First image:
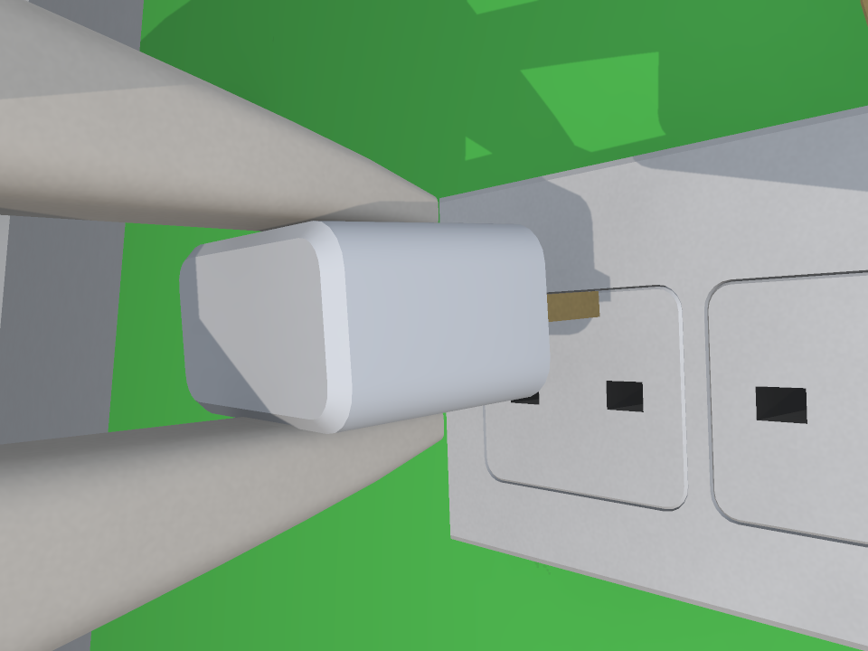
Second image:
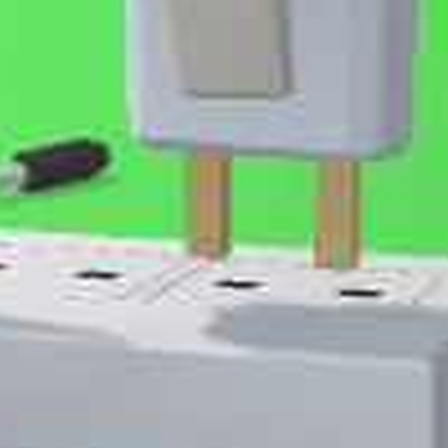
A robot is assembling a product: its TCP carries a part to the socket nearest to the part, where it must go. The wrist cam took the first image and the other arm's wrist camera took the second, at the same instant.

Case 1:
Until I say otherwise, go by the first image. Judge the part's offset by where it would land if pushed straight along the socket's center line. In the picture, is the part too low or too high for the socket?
It's too high in the picture.
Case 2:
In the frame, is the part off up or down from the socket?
up
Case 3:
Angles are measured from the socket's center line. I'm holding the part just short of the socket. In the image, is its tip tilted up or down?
Up
